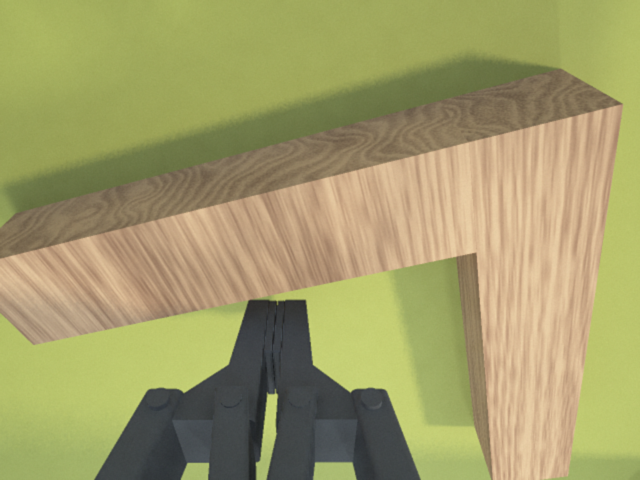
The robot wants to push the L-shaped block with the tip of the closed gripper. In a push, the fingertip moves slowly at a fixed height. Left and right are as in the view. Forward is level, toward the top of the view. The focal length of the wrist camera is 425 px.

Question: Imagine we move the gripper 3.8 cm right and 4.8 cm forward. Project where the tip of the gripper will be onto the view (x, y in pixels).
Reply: (439, 168)

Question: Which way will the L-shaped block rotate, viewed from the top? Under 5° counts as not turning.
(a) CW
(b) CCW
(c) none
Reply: a

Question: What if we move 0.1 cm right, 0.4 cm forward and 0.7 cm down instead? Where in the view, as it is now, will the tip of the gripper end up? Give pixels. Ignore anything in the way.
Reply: (284, 296)

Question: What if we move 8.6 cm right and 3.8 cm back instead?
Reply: (539, 398)
